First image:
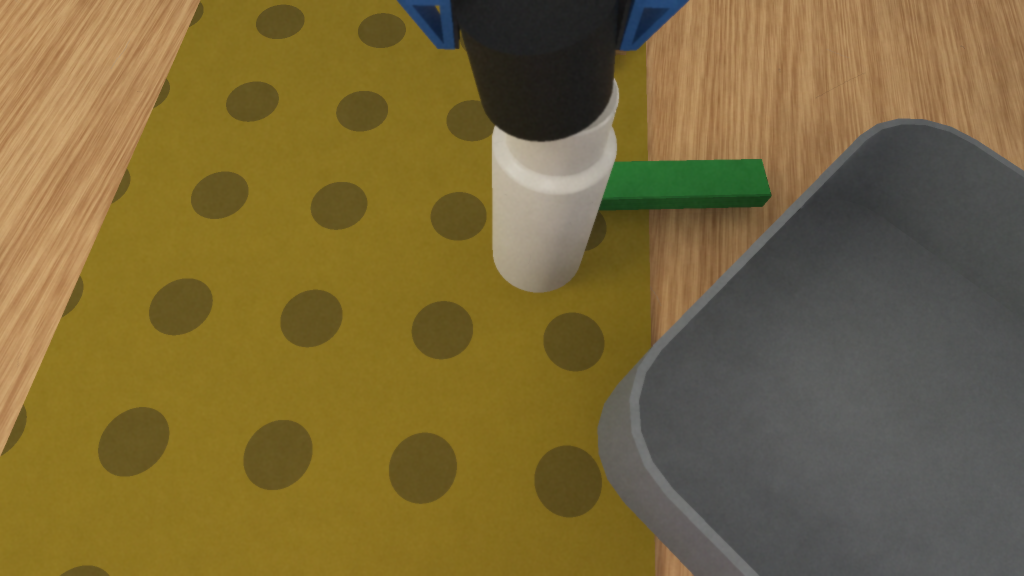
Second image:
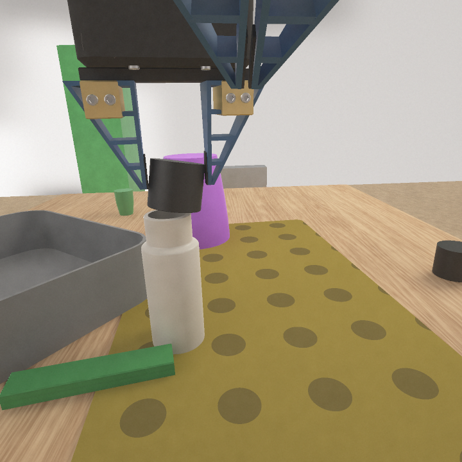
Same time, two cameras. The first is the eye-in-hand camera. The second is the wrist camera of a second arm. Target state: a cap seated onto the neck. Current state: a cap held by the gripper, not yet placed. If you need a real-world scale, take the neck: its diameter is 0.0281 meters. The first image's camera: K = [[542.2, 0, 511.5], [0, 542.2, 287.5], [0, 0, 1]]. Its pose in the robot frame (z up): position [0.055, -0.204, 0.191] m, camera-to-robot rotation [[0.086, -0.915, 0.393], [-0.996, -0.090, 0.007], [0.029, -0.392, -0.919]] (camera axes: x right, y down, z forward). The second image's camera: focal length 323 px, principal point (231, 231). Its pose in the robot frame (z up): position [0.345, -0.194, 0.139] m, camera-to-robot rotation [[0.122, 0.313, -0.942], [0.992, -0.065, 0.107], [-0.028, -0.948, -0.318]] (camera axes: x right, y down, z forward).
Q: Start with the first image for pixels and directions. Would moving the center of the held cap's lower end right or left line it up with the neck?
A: right

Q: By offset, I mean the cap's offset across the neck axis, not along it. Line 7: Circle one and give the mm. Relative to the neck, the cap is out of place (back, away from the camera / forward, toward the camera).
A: Forward, toward the camera, 2.2 mm

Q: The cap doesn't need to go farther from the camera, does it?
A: Yes, it does.

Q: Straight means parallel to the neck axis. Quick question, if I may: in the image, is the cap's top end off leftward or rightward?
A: It is off 8.7° leftward.

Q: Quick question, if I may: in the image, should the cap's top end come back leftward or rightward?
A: It should come back 8.7° rightward.

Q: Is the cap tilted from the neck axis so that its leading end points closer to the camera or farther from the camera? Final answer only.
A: farther
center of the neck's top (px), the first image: (562, 89)
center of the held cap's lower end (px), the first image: (545, 85)
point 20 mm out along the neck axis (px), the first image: (573, 21)
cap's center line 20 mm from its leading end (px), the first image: (538, 19)
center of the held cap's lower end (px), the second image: (174, 207)
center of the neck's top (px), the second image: (167, 213)
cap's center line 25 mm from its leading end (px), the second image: (177, 165)
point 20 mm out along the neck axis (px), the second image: (164, 180)
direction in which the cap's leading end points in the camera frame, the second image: [-0.12, 0.97, 0.22]
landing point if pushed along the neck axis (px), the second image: (174, 212)
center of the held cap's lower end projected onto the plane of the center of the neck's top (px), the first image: (544, 94)
